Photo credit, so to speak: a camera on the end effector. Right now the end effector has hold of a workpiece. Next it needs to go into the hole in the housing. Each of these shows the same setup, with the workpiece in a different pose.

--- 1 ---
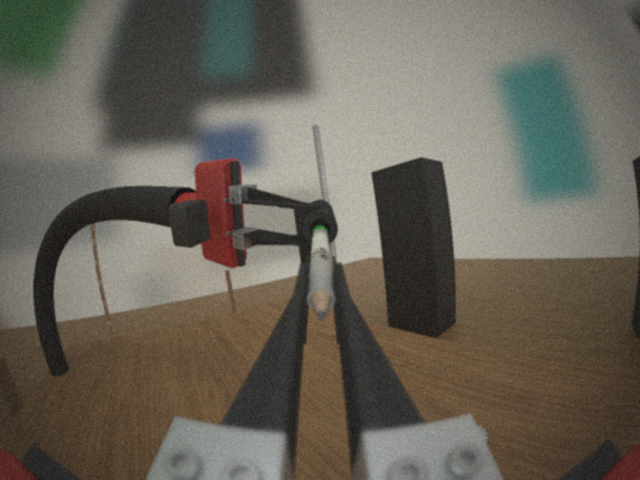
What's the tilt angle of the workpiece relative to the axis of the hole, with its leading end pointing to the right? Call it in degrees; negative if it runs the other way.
0

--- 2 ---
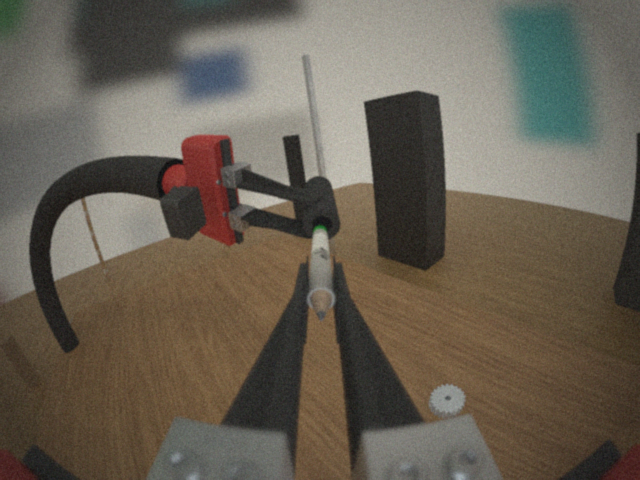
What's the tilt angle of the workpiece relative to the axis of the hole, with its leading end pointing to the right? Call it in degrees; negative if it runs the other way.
1
